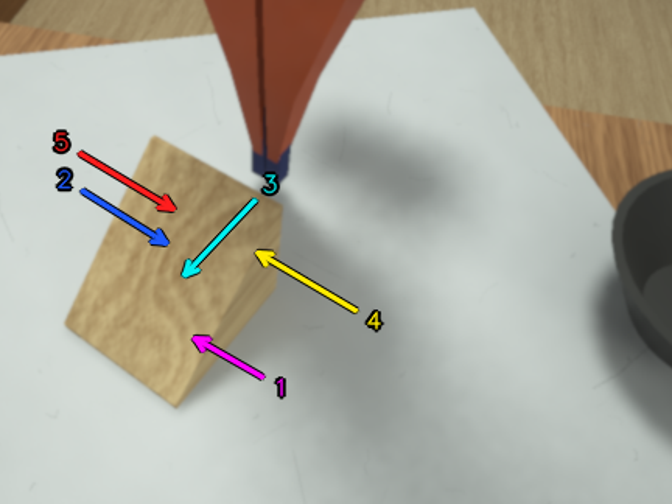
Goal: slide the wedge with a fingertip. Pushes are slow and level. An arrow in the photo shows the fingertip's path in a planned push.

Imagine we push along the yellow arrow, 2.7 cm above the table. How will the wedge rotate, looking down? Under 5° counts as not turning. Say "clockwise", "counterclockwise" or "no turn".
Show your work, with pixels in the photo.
The push goes from (355, 310) to (258, 252).
In the photo, it goes mostly left.
The center of mass is at (184, 266). Projected to the push's height, it's at (181, 249).
The push's line passes above the center of mass.
Pushing left, above the center of mass, turns it counterclockwise.
Answer: counterclockwise
